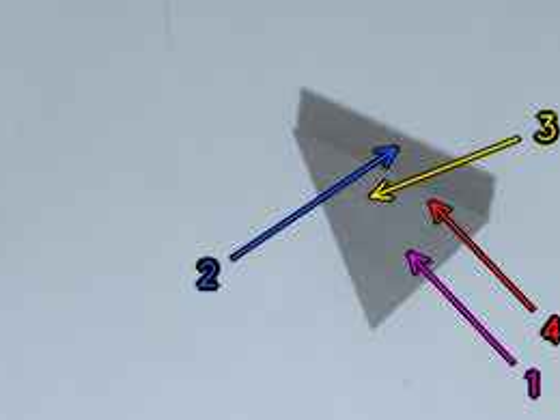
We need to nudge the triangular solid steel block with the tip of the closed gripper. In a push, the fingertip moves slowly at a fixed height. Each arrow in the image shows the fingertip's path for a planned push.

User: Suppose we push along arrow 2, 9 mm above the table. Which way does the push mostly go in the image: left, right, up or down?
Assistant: right

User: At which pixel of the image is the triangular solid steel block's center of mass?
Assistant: [385, 226]

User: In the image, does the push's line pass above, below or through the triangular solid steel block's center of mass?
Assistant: Above it

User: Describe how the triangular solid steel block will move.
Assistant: It slides, and turns clockwise by about 50° (seen from above).
